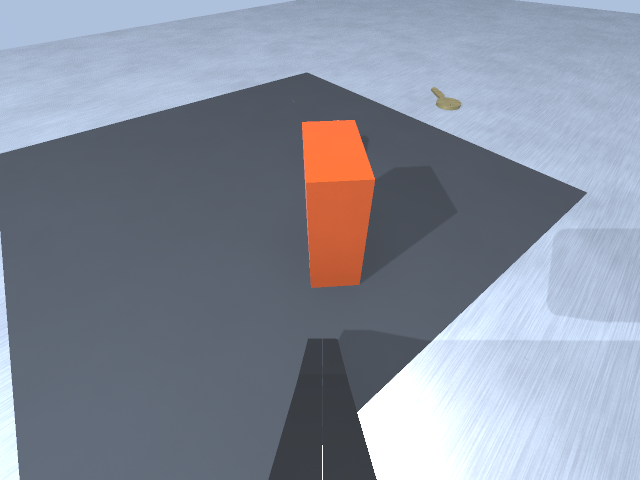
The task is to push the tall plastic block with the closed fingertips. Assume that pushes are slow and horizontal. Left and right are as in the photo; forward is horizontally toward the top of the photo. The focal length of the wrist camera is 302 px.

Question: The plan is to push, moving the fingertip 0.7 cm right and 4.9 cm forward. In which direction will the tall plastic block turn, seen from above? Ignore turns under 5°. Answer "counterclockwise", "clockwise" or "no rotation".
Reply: no rotation

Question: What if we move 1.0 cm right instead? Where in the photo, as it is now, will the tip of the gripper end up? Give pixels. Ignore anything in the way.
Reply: (345, 357)

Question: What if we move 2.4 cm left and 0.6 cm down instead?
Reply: (270, 363)

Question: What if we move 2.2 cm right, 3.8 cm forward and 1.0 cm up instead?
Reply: (366, 275)
